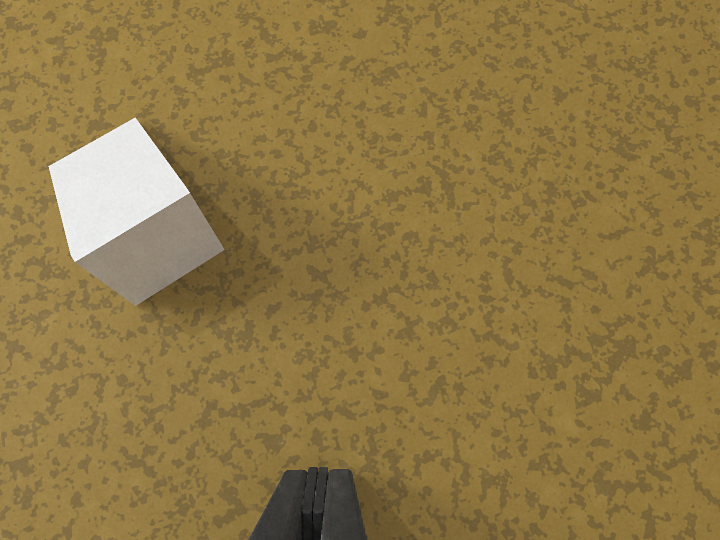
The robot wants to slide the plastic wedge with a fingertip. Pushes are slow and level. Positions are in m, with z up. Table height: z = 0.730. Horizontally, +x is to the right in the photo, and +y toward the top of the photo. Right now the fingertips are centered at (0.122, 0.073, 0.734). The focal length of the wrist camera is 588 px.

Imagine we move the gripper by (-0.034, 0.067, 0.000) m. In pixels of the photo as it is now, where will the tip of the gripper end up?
(204, 244)

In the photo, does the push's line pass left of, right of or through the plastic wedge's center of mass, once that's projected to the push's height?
Right of it

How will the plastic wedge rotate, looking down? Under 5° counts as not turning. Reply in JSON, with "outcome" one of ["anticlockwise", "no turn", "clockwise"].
{"outcome": "anticlockwise"}
